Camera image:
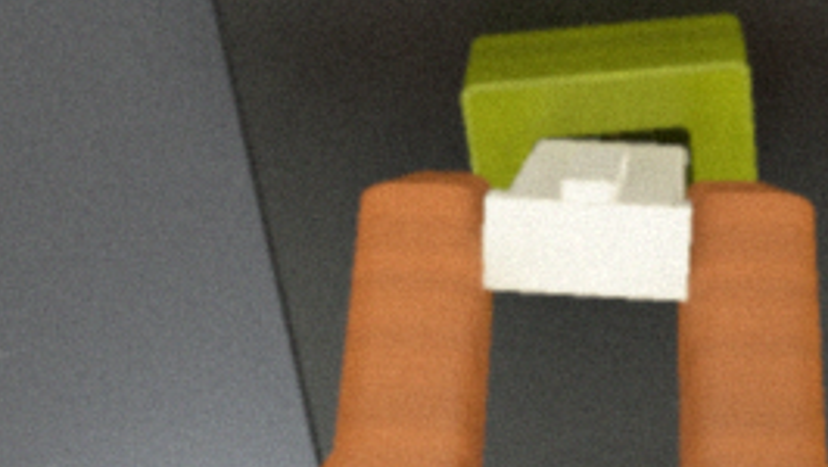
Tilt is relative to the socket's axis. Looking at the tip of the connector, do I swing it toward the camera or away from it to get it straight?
Toward
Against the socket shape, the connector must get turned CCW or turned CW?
CCW
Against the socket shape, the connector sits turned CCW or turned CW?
CW
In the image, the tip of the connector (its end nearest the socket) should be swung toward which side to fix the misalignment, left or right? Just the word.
left
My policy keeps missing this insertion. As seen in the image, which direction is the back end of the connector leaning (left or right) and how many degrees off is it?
Left, 4 degrees
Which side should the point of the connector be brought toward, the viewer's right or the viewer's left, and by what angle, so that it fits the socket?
The viewer's left, 4°
